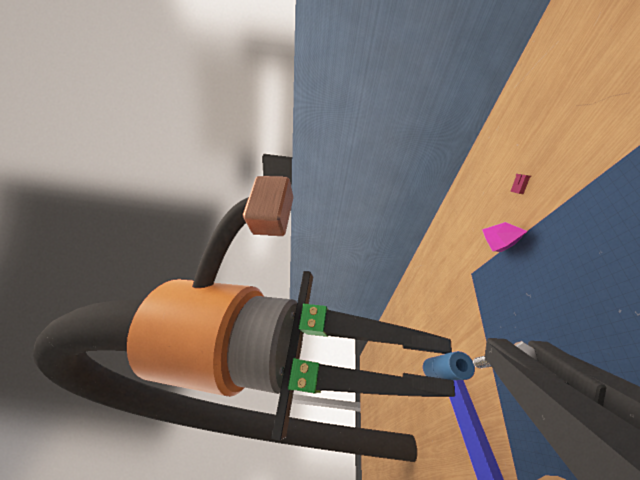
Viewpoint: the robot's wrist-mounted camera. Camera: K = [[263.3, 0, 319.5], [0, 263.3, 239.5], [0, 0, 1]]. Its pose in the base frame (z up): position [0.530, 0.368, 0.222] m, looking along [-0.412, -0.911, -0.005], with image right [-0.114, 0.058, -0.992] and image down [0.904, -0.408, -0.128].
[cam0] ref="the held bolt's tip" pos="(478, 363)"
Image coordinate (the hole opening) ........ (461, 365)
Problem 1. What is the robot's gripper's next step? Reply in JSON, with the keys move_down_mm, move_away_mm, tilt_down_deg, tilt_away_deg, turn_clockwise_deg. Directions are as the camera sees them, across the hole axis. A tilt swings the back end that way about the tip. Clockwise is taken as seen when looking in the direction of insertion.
{"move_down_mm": 0.0, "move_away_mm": 0.1, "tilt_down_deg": 1, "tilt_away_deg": 0, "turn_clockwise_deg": 0}

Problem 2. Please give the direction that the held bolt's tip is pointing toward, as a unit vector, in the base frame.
[0.10, -0.99, -0.06]

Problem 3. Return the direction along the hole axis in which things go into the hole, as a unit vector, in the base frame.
[0.08, -1.00, -0.05]

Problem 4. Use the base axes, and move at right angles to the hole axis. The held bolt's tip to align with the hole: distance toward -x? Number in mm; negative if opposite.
0.0
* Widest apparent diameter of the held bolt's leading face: 12 px
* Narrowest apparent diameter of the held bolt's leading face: 9 px
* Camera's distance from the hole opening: 17.6 cm
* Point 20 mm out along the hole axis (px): (482, 362)
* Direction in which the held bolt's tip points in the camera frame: [-0.01, 0.50, 0.86]
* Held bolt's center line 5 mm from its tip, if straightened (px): (483, 362)
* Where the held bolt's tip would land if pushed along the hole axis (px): (461, 365)
